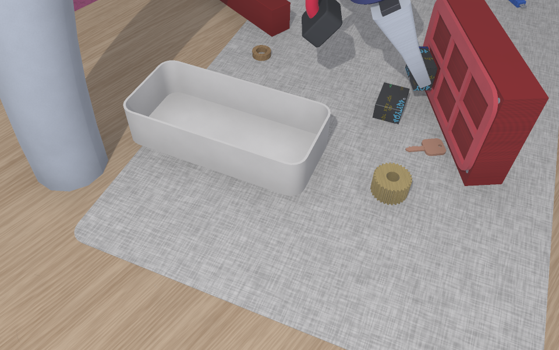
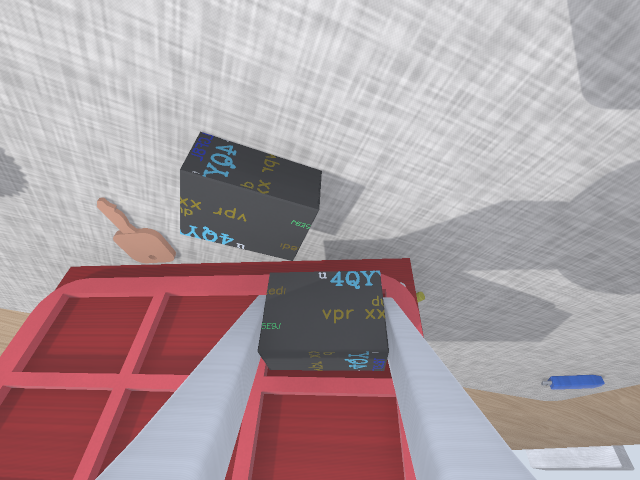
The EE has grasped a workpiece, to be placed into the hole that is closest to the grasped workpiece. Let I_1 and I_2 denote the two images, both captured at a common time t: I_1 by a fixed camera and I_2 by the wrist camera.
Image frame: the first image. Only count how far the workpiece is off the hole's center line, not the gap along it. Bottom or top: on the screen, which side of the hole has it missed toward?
top
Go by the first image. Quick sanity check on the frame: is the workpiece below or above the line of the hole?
Above
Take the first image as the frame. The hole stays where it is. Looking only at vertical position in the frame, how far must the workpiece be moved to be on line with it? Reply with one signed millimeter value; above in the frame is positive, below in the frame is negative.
-0.7 mm
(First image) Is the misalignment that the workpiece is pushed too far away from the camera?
No
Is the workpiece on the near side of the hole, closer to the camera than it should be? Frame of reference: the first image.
Yes
